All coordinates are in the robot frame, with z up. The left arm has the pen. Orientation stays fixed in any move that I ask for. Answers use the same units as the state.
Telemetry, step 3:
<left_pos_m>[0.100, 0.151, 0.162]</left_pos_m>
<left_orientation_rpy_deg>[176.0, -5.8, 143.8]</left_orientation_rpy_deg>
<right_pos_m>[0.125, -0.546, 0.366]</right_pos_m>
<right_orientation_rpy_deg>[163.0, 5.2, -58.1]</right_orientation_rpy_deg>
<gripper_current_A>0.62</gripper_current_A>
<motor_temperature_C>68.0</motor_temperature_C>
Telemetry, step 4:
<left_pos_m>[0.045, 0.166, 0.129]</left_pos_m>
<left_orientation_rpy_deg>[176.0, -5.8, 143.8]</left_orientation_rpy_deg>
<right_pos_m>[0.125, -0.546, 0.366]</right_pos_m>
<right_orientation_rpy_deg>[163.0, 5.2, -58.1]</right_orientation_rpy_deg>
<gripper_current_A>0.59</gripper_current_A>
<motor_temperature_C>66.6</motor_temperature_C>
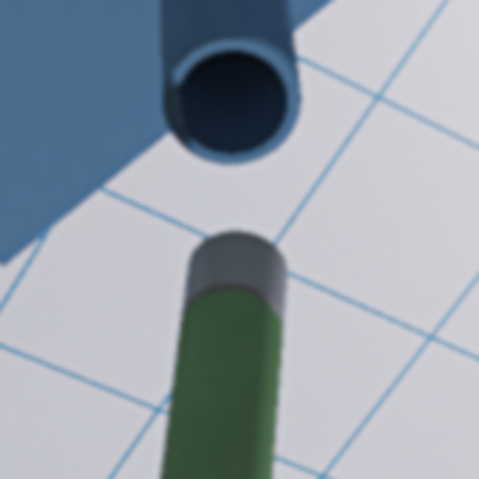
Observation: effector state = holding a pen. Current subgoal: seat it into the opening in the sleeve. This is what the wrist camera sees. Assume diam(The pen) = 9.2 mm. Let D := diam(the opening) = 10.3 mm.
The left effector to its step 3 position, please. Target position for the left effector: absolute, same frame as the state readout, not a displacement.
[0.100, 0.151, 0.162]
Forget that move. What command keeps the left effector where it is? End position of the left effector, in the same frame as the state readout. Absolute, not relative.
[0.045, 0.166, 0.129]
